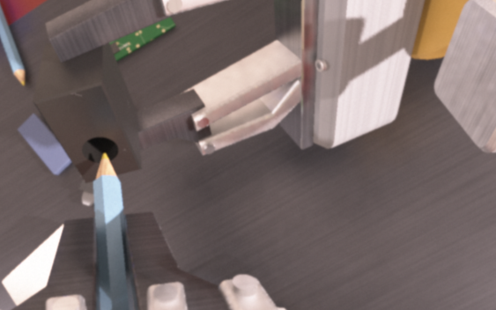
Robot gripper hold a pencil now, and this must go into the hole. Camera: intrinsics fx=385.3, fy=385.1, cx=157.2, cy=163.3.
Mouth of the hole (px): (100, 150)
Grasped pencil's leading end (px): (104, 154)
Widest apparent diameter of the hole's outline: 37 px
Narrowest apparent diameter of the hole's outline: 26 px
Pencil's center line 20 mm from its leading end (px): (109, 209)
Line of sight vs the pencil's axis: 52.1 degrees
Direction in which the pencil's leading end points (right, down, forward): [-0.15, -0.80, 0.58]
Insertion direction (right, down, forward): [-0.09, -0.72, 0.69]
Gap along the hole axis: 0.0007 m
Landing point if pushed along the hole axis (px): (104, 152)
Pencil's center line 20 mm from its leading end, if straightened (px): (104, 204)
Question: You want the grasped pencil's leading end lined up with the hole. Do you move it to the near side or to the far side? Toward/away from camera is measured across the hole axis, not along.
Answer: Near side
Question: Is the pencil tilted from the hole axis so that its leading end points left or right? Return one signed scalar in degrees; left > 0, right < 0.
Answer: 3.8
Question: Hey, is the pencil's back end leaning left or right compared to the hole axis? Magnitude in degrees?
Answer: Right, 3.8 degrees
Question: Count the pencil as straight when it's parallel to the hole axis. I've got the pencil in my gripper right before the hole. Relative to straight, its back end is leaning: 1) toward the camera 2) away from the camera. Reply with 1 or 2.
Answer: 2
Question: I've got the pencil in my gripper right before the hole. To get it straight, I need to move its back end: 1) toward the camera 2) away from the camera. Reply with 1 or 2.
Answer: 1
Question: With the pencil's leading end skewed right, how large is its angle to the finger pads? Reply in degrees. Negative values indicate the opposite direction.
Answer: 0.0
